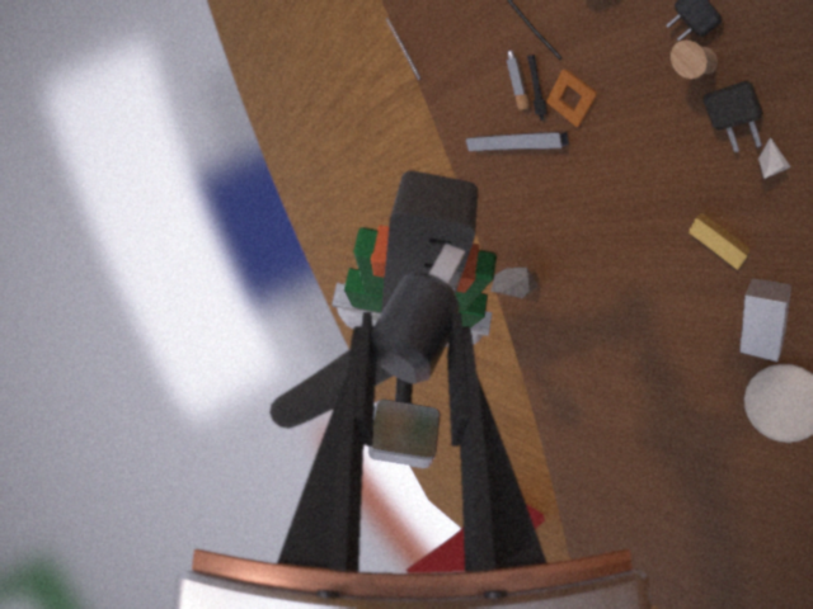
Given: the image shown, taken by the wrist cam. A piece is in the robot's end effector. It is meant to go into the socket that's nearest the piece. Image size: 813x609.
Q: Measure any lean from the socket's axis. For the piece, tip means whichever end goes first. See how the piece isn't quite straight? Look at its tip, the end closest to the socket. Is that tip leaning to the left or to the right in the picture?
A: Right
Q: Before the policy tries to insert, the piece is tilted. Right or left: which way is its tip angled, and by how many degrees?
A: Right, 18 degrees
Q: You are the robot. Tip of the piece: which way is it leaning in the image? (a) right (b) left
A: a
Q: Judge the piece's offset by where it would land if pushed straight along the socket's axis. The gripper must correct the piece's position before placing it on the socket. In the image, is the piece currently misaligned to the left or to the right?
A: To the right
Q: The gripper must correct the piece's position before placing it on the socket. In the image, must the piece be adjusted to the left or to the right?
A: To the left
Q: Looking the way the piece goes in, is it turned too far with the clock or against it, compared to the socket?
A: Against it
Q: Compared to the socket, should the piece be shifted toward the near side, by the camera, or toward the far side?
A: Toward the far side, 2 mm.
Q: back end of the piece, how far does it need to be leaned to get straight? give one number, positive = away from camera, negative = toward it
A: -9°
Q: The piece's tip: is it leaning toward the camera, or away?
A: toward
